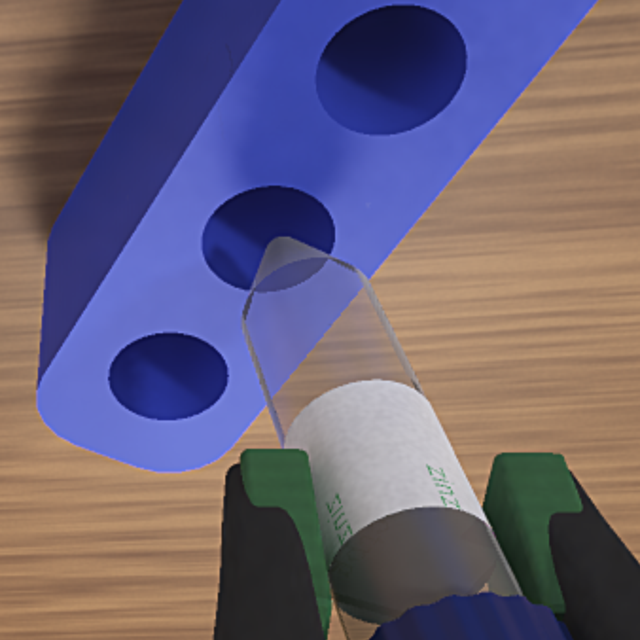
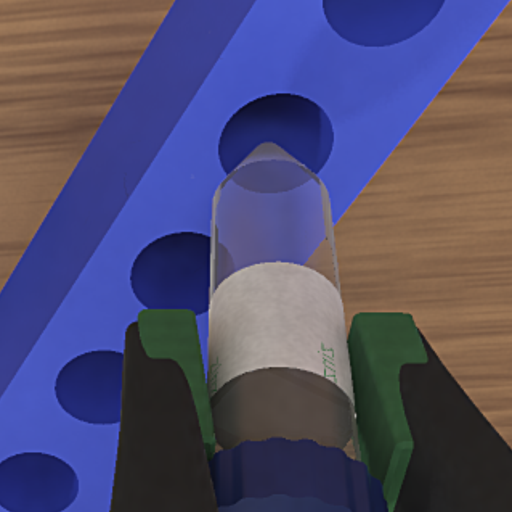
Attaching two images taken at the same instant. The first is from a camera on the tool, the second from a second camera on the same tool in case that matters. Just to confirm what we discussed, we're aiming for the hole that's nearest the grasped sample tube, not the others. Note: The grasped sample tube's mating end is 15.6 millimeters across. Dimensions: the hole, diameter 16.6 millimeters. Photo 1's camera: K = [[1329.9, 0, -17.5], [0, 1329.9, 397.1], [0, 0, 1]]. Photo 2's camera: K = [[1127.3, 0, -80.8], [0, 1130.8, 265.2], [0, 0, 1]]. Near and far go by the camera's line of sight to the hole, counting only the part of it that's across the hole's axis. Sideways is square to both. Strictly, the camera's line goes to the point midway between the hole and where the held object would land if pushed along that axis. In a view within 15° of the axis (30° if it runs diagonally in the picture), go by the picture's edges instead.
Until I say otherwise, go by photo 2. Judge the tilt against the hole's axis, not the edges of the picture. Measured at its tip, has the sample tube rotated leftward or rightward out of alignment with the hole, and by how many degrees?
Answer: Rightward, 9°

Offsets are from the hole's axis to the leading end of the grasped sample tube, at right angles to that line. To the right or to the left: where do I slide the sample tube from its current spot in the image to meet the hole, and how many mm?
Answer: To the right, 1 mm

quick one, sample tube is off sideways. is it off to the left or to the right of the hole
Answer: to the left
